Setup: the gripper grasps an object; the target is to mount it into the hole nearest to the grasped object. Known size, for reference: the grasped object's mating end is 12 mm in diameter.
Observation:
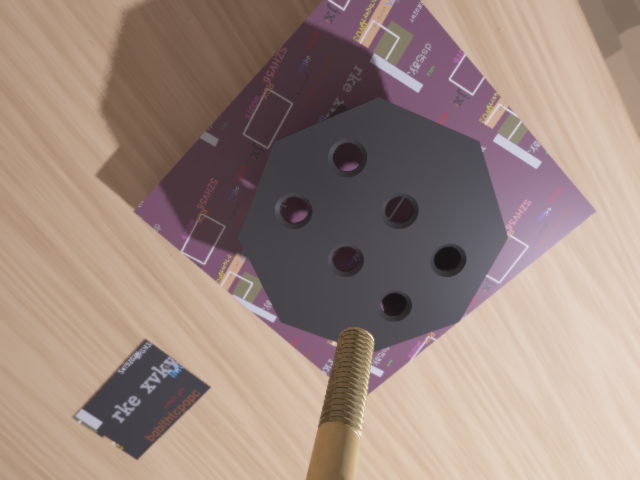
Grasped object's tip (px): [356, 339]
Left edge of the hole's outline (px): [332, 262]
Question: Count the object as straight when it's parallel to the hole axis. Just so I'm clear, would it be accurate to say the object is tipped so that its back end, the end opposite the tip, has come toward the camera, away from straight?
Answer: No
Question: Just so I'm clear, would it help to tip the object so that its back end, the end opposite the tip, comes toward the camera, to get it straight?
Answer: Yes
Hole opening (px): [345, 260]
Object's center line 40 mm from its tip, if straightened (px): [368, 426]
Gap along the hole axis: 6.78 cm
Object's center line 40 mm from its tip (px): [335, 449]
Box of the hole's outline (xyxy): [332, 247, 359, 273]
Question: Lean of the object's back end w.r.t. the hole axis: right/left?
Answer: Left
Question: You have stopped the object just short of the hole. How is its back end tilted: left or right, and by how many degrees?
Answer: Left, 13°
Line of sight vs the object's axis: 45°
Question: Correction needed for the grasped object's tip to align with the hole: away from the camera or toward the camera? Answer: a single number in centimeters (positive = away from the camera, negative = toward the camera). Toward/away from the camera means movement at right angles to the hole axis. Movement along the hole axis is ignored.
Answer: -0.01
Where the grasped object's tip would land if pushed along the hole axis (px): [345, 260]
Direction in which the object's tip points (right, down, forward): [0.20, -0.53, 0.82]
